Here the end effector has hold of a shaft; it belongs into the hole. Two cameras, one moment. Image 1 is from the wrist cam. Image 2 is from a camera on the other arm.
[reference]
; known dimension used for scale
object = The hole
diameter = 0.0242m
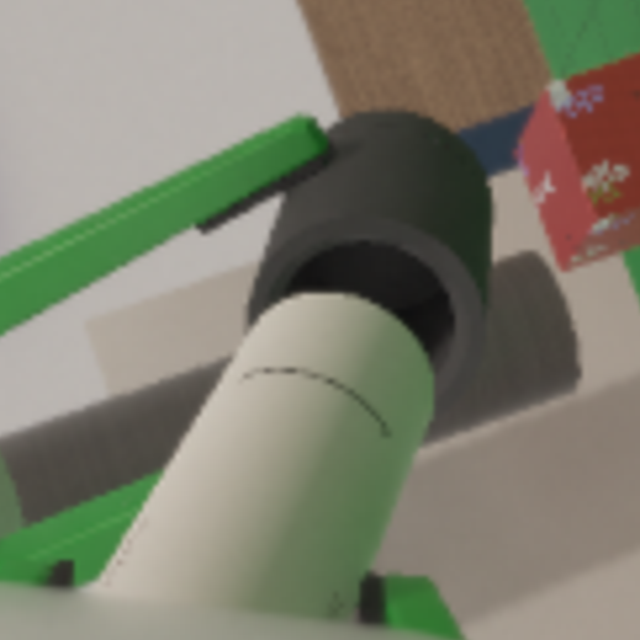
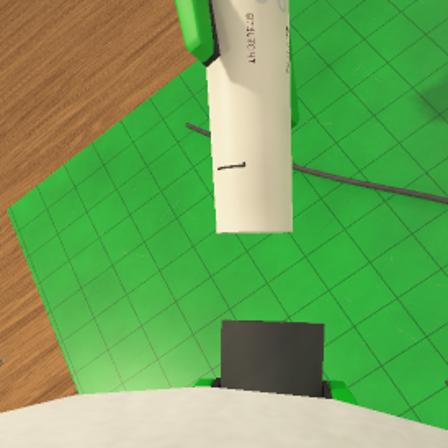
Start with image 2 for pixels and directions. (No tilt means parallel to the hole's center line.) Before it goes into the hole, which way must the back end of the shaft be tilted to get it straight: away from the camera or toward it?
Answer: The back end must be tilted 8° away from the camera.
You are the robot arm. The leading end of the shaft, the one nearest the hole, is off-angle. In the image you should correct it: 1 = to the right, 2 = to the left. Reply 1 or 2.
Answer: 2
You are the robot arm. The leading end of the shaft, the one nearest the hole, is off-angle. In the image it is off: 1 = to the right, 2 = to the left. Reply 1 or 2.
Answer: 1
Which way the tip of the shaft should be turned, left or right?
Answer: It should be turned to the left.
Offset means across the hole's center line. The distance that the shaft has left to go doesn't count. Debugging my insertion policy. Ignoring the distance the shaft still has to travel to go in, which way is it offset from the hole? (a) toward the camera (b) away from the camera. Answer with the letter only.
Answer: b
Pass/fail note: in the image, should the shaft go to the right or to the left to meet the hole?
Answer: To the right
